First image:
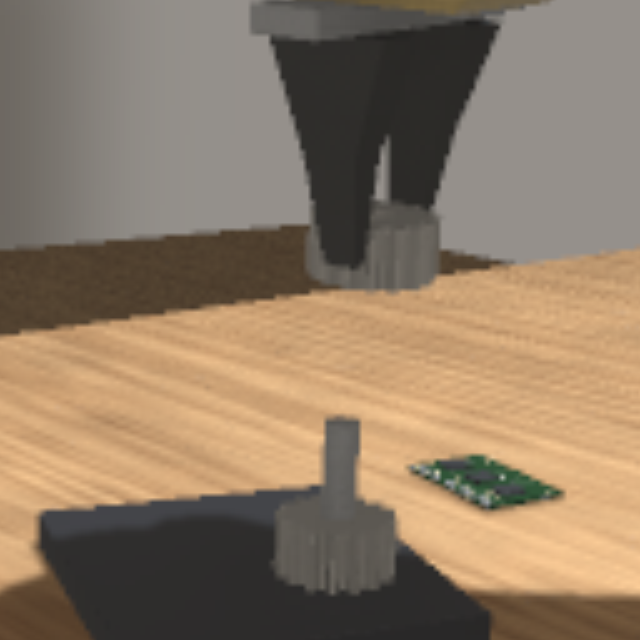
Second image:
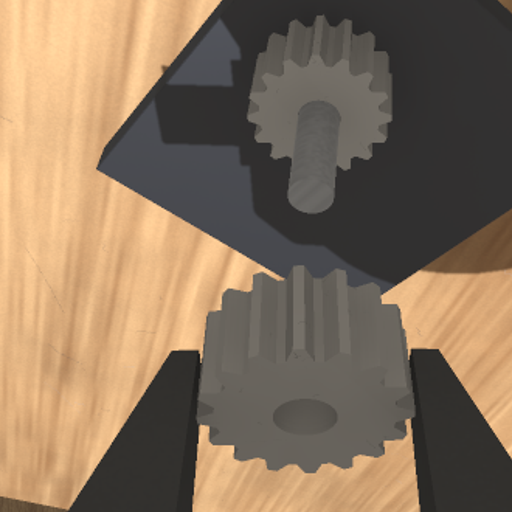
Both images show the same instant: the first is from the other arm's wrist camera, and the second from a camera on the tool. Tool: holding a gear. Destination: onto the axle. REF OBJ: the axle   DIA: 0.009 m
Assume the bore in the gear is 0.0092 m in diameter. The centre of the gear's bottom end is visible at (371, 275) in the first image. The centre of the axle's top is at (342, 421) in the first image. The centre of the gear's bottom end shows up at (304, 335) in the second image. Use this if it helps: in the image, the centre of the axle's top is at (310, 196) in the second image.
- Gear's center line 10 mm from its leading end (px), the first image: (374, 234)
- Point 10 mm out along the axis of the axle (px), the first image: (345, 382)
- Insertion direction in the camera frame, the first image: [-0.06, 0.97, 0.23]
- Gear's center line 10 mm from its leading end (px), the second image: (305, 388)
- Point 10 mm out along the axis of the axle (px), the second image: (306, 233)
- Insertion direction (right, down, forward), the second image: [0.09, -0.75, 0.65]
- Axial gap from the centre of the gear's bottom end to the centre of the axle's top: 38 mm
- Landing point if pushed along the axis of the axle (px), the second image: (320, 173)
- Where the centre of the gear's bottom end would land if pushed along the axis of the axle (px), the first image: (361, 427)

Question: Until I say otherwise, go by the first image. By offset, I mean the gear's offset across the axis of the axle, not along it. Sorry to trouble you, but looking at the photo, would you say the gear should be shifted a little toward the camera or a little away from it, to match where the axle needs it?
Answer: away

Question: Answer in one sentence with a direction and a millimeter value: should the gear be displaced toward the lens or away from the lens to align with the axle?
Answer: It should be displaced 4 mm away from the lens.

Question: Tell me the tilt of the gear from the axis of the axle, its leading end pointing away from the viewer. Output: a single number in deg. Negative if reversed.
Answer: 5

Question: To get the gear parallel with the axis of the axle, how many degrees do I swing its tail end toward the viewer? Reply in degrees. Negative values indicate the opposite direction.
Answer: -5

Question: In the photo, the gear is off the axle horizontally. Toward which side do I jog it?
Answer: The left side

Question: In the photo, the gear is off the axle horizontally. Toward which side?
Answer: The right side

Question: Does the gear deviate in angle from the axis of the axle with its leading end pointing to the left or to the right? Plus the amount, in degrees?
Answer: Left, 1 degree
